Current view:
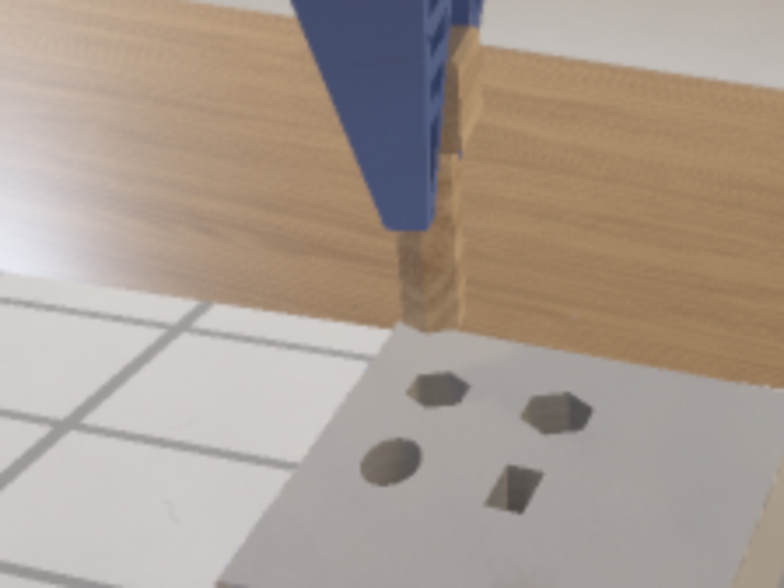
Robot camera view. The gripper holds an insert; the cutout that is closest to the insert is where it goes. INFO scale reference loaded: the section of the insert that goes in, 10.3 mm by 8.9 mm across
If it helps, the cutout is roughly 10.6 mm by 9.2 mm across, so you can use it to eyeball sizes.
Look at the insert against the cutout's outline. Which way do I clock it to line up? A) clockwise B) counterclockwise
A
